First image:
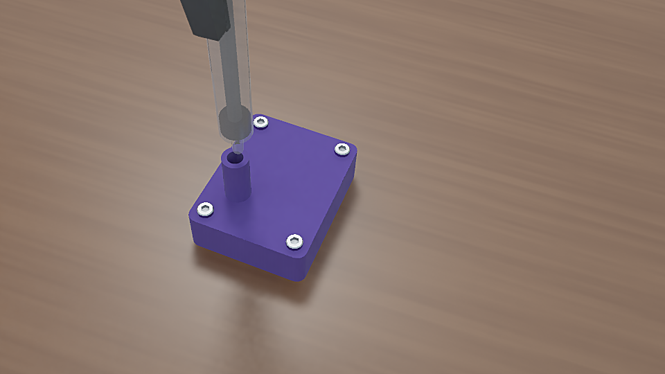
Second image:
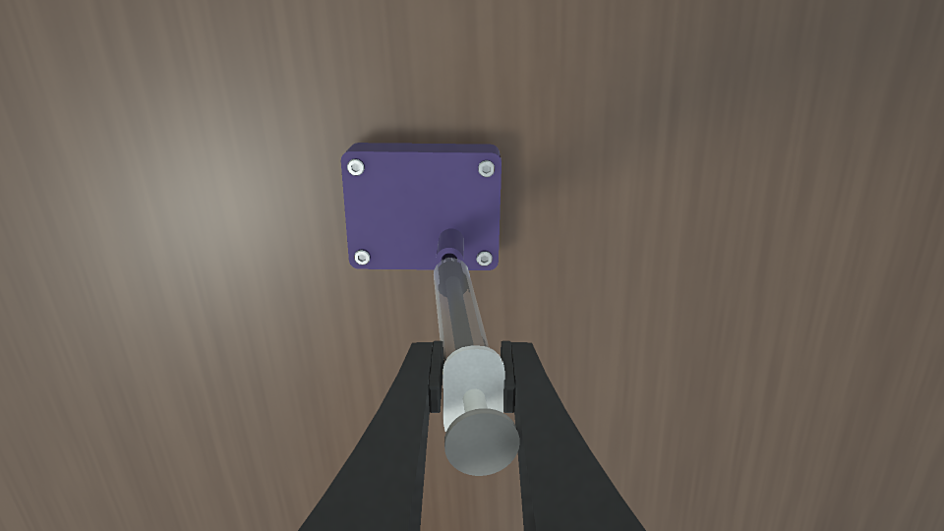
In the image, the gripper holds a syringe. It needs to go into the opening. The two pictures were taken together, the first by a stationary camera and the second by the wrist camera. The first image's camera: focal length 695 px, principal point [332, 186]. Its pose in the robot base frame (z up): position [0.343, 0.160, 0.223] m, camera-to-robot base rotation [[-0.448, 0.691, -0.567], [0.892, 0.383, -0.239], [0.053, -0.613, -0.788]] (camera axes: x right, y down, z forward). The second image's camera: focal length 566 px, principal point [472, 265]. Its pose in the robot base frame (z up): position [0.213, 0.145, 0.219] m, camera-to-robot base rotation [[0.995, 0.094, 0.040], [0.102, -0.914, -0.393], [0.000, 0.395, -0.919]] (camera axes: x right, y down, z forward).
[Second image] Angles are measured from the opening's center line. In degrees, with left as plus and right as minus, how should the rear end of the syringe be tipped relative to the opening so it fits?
+5°
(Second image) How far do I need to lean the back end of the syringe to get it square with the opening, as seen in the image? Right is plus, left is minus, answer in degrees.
-5°
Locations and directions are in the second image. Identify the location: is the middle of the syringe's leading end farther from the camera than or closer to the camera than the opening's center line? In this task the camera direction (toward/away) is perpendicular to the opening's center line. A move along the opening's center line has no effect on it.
Closer
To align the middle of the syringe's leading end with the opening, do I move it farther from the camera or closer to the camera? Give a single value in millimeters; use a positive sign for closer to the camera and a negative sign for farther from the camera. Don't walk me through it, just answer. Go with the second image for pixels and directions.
-1
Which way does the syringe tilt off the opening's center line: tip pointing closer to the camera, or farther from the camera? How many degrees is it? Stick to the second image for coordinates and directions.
Farther, 3°
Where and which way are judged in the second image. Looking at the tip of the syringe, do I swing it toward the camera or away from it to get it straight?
Toward
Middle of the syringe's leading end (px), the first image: [238, 149]
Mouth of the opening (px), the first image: [235, 157]
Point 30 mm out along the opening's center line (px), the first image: [229, 96]
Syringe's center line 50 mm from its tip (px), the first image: [228, 49]
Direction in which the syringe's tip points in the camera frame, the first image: [-0.06, 0.52, 0.85]
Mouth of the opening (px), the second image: [449, 260]
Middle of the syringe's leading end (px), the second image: [448, 262]
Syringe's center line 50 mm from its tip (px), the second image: [461, 328]
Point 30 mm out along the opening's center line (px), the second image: [445, 299]
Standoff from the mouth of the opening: 5 mm
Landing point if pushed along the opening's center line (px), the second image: [449, 256]
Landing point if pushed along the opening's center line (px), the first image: [238, 158]
